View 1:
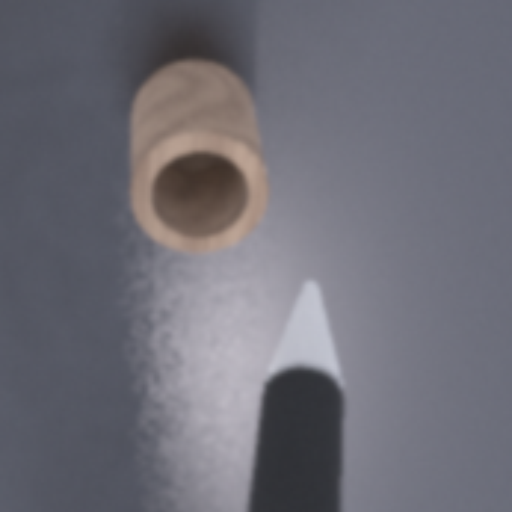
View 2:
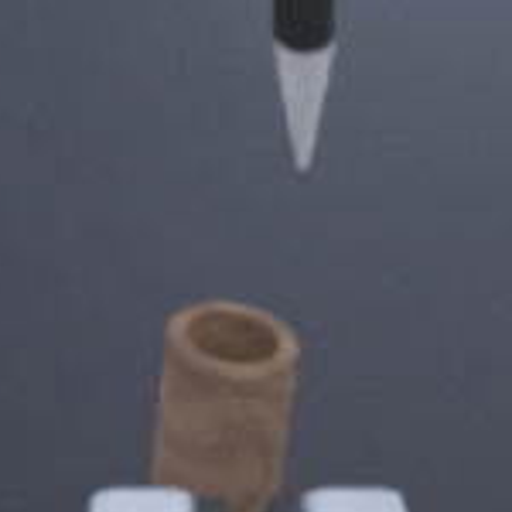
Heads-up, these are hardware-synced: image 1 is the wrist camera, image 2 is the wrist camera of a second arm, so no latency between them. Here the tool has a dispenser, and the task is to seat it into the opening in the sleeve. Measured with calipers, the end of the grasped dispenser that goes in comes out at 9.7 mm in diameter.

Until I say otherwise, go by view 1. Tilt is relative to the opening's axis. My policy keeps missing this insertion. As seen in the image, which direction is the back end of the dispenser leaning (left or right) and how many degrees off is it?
Left, 9 degrees
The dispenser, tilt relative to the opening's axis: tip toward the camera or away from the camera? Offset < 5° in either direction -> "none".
none
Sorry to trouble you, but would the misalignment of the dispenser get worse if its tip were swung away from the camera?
Yes
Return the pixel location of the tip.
(310, 287)
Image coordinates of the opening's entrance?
(199, 195)
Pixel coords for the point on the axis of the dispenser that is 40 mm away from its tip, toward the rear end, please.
(295, 488)
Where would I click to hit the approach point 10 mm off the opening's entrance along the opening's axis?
(202, 228)
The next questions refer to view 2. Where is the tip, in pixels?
(302, 165)
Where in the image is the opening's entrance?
(232, 336)
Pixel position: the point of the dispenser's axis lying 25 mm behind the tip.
(304, 32)
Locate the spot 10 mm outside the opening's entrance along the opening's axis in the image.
(239, 282)
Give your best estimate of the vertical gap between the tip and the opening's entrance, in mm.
26.9 mm
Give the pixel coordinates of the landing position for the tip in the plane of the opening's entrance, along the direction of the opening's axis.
(284, 308)
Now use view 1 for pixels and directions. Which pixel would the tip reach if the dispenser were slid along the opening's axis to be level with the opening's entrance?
(289, 191)
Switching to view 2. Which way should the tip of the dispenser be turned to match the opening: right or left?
Left
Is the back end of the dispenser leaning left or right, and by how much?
Left, 6°
